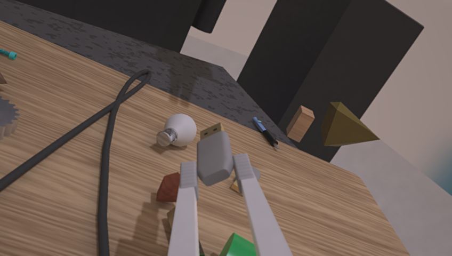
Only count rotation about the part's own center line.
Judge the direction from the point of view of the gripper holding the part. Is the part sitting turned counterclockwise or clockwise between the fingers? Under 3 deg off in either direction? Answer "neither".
counterclockwise
